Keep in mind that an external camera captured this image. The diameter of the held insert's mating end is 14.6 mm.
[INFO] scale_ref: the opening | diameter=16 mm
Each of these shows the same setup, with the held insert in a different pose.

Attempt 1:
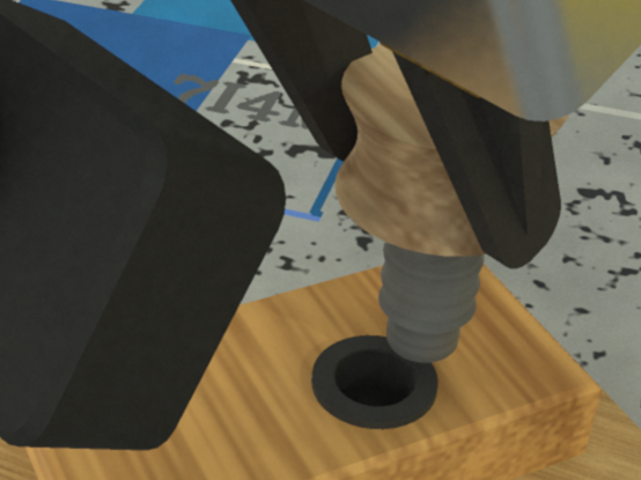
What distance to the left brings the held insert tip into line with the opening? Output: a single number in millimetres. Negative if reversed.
8.4

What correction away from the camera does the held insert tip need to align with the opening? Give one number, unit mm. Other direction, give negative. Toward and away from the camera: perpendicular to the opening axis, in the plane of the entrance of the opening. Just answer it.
-6.6
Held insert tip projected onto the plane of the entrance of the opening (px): x=419, y=360
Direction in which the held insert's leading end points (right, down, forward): [-0.04, 0.77, 0.63]

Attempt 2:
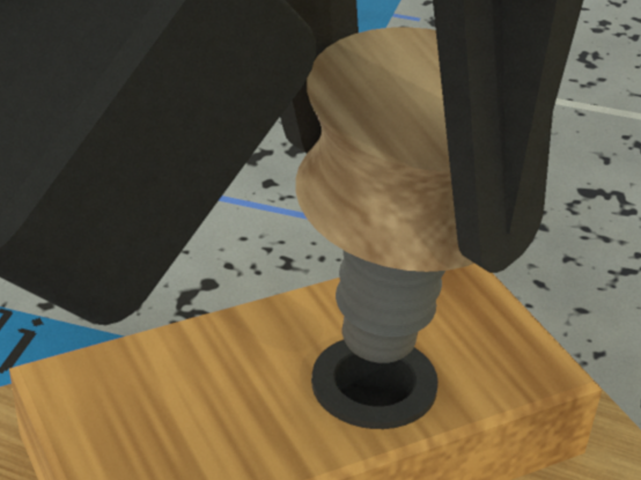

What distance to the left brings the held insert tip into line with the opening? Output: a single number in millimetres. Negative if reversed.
-0.1

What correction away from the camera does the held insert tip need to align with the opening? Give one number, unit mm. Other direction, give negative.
0.6
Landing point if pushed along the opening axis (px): x=374, y=378
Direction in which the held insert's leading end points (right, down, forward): [-0.10, 0.71, 0.70]

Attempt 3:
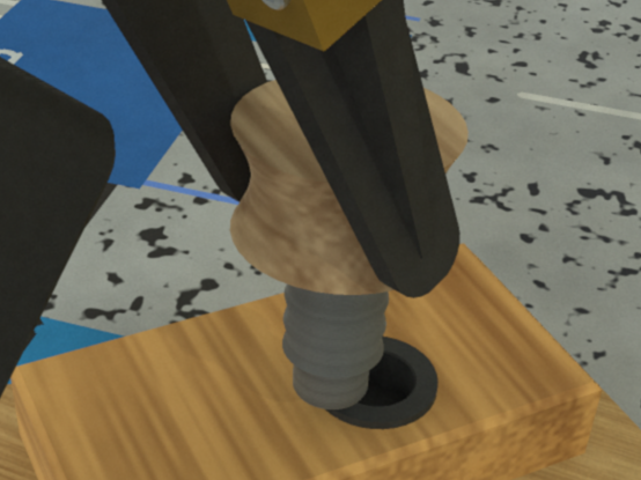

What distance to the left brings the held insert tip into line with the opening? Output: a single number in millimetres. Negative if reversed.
-8.7

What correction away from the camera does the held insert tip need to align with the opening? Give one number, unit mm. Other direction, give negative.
8.3
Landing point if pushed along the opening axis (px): x=328, y=401
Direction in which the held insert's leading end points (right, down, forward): [-0.05, 0.81, 0.59]
